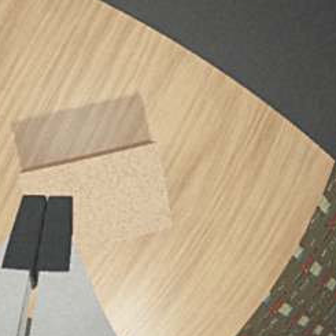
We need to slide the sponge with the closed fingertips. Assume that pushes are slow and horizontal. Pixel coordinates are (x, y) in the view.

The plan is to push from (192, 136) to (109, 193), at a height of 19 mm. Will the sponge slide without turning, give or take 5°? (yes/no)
yes
